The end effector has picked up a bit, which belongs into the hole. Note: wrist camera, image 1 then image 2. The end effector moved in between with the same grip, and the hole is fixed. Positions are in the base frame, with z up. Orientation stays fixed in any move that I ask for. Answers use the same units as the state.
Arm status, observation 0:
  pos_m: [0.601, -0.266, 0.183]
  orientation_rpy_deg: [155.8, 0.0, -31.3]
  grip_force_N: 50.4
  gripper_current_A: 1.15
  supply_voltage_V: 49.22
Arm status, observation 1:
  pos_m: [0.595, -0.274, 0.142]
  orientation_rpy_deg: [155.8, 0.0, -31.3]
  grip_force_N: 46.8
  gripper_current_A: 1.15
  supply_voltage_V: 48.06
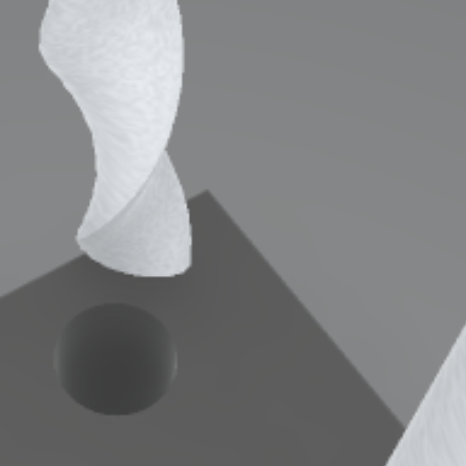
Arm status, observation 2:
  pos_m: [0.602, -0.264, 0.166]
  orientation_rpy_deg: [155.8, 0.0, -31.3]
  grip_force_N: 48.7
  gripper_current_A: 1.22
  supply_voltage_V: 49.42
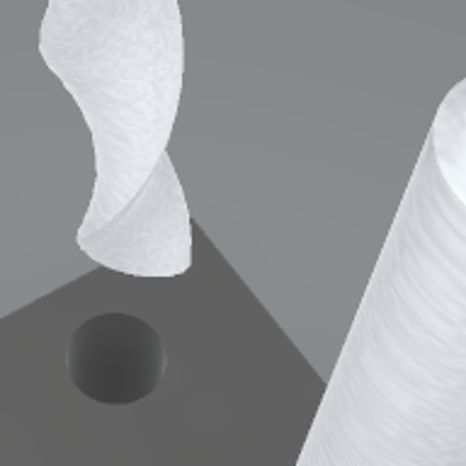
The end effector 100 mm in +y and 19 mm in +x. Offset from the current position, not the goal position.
[0.019, 0.100, 0.000]
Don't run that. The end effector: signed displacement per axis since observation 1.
[0.007, 0.010, 0.024]
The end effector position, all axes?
[0.602, -0.264, 0.166]
